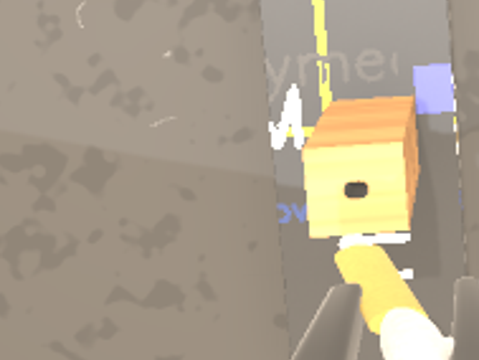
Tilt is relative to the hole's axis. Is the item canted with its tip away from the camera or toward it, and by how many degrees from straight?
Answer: Tip away from the camera, 7°

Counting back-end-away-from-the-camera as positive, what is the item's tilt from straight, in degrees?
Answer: -7 degrees

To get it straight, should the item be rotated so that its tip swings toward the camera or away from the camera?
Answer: Toward the camera

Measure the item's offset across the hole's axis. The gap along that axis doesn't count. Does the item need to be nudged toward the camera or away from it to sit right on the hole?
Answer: Away from it

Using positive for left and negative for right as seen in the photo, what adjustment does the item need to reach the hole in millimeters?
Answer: +1.7 mm

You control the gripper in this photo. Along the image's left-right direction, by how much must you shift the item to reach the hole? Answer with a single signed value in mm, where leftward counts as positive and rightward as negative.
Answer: +1.7 mm

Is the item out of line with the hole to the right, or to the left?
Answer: right

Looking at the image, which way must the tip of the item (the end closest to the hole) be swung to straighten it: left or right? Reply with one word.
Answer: right

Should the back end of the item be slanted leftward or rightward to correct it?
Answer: It should be slanted leftward.

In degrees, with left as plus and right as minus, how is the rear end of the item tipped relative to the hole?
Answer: -13°
